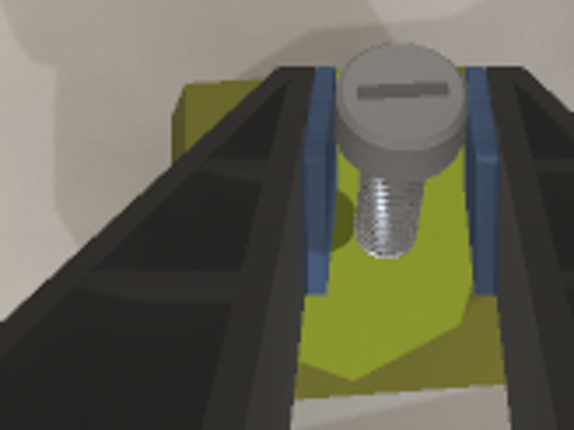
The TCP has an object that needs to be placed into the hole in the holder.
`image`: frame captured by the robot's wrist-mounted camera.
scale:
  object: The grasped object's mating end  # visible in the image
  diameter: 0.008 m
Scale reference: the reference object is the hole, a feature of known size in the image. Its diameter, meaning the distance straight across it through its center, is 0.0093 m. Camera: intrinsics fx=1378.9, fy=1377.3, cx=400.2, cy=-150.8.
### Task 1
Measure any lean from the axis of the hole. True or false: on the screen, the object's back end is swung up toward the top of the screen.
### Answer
True
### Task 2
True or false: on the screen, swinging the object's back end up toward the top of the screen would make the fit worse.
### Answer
True
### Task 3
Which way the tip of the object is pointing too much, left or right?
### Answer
It points too much to the left.
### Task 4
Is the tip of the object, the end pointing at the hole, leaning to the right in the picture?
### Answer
No
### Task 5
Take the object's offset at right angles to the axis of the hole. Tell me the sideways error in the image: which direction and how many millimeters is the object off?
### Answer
Right, 7.9 mm
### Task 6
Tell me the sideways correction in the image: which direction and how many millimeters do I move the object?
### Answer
Left, 7.9 mm
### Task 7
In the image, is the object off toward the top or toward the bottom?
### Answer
Bottom
